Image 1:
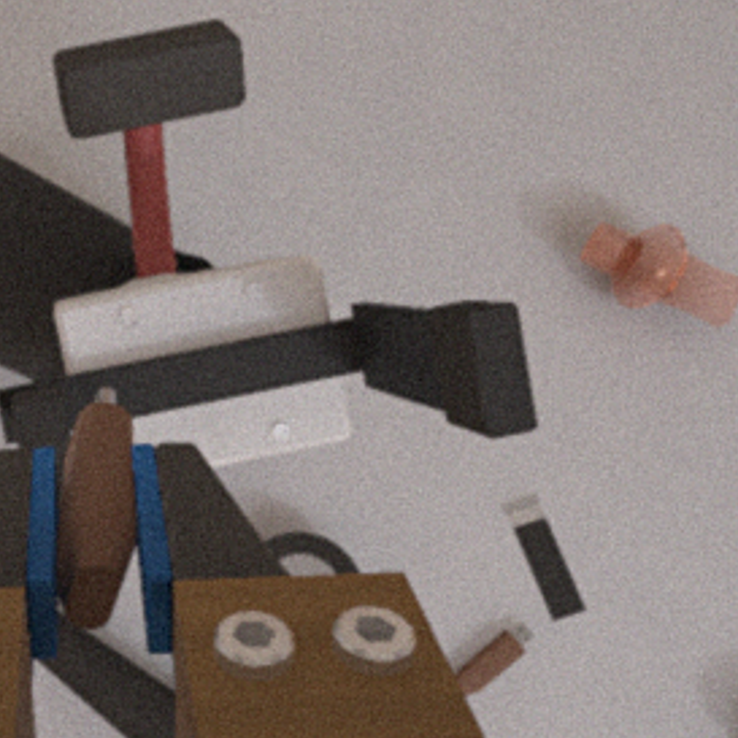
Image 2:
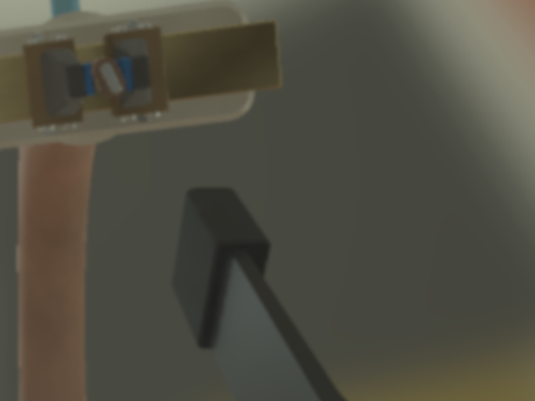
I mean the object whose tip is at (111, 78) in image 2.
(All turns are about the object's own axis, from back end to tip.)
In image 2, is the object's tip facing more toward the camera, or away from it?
toward
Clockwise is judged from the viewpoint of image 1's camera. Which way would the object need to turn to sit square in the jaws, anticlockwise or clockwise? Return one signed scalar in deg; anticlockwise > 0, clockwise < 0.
+18
